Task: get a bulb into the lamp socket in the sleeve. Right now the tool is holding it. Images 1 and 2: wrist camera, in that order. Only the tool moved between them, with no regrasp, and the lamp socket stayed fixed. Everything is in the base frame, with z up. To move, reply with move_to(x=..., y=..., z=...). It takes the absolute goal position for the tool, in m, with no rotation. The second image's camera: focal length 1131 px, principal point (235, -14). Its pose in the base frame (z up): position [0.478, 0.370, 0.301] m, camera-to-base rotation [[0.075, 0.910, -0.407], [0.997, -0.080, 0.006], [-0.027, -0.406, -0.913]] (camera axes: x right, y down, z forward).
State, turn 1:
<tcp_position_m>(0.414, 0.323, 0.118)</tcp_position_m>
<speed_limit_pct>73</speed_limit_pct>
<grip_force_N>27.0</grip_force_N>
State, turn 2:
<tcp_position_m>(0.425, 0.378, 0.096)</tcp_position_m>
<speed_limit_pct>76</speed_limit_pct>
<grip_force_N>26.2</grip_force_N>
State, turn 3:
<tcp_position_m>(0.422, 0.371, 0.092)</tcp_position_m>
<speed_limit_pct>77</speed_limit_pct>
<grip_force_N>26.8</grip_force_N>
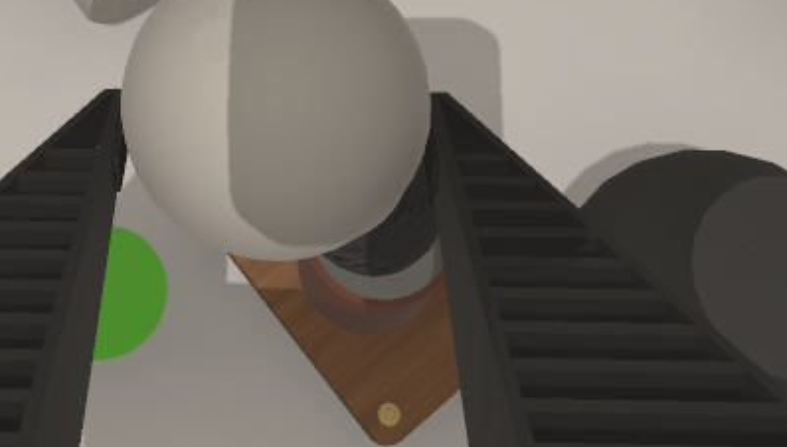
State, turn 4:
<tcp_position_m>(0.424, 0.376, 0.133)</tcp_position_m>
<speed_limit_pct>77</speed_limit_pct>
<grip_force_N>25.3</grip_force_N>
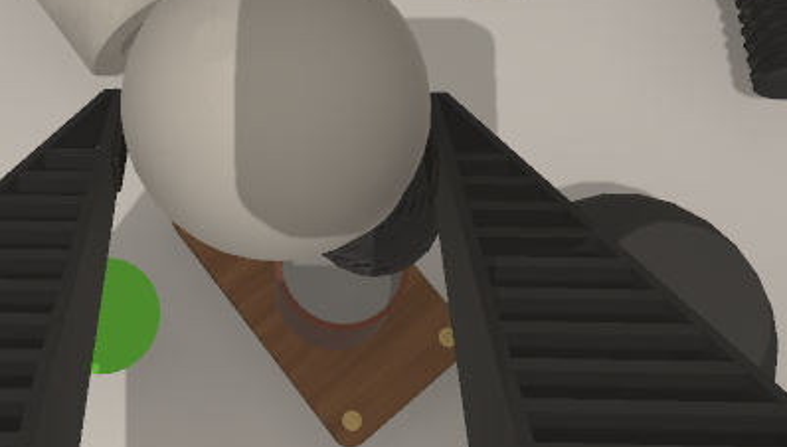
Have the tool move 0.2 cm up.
move_to(x=0.424, y=0.376, z=0.135)
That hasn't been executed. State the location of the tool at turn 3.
(0.422, 0.371, 0.092)
